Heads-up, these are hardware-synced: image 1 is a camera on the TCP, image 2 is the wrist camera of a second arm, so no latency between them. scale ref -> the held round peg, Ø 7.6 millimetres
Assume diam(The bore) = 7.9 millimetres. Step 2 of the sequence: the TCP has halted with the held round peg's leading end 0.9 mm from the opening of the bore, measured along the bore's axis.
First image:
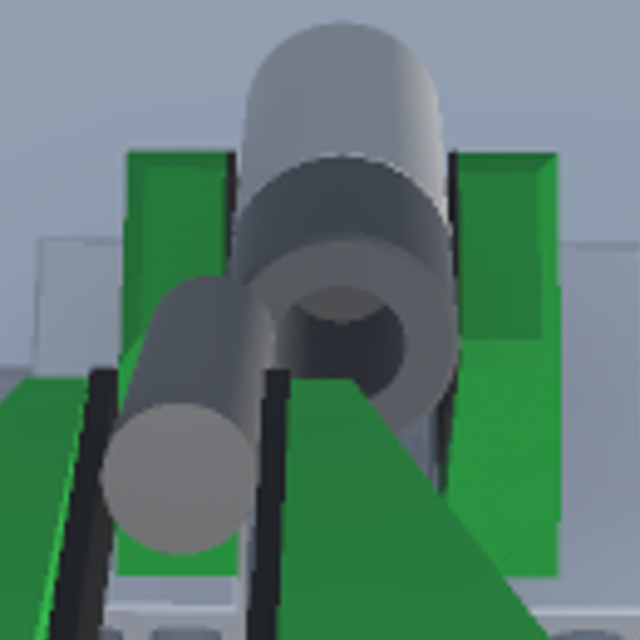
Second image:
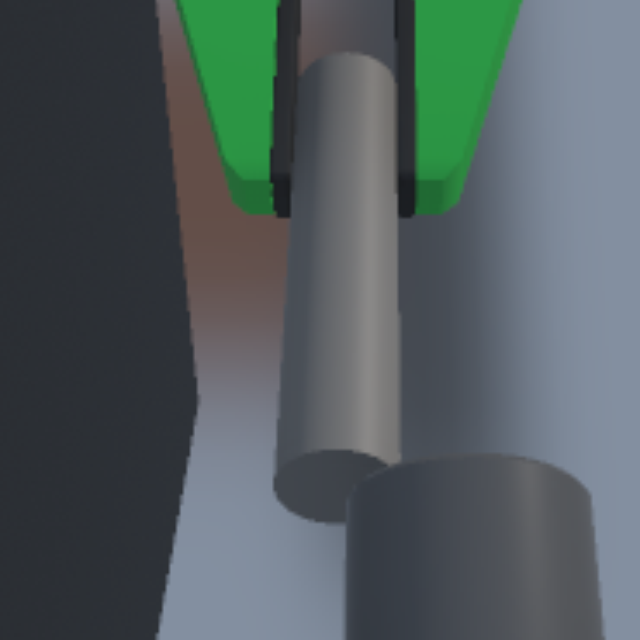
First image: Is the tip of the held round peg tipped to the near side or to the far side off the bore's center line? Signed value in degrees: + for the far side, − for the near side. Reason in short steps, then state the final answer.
Tip at (211,337)
30 mm back along its center line: (182,468)
If it were straight, that would be at (183,583)
The difference has a component of 108.7 px to the near side
At about 17.84 px/mm, that's 108.7 / 17.84 = 6.1 mm
Its tail end leans asin(6.1 / 30) = 12° that way, so its tip points to the far side
Answer: 12
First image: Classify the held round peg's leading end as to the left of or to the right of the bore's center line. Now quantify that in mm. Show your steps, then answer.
Tip at (211,337), bore at (340,345)
Gap along the axis ≈ 0.9 mm
Pushed straight in, it lands at (212,331)
Its miss has a component of 129.2 px left
Scale that way ≈ 16.59 px/mm
Offset = 129.2 / 16.59 = 7.8 mm
Answer: Left, 7.8 mm
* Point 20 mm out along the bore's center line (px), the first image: (339,499)
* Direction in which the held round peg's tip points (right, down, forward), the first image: [0.00, -0.22, 0.98]
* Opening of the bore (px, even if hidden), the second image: (468,498)
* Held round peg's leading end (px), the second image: (337,487)
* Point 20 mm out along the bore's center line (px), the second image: (456,184)
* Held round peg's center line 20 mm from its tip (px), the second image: (343,214)
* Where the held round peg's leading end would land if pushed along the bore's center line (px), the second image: (336,503)
